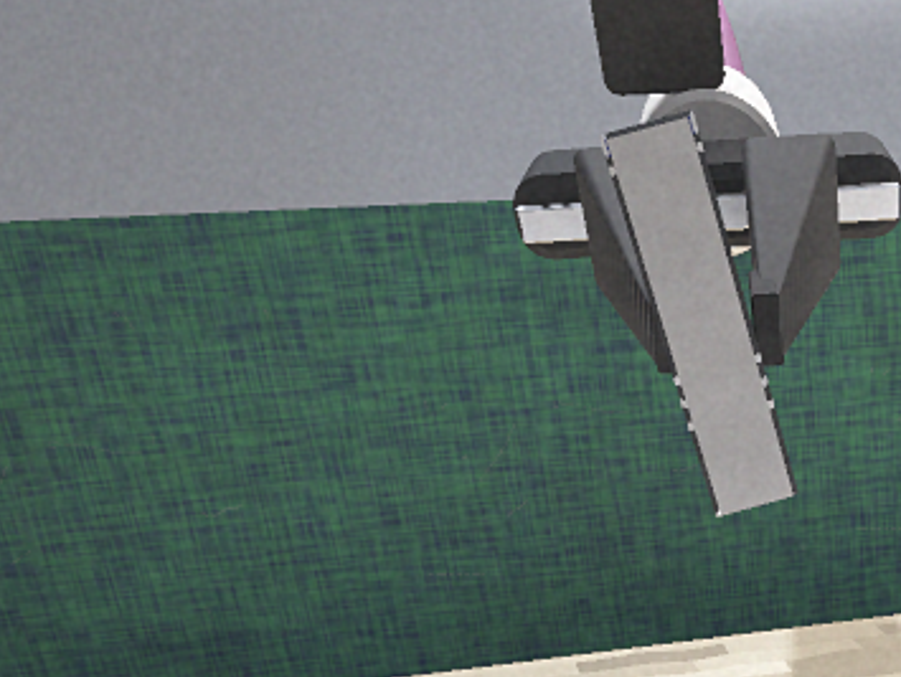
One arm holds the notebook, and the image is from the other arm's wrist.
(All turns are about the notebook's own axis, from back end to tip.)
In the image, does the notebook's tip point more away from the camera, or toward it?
Toward
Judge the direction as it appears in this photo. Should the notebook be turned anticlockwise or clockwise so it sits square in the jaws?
Clockwise
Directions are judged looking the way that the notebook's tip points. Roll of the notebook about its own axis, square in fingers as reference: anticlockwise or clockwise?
Clockwise
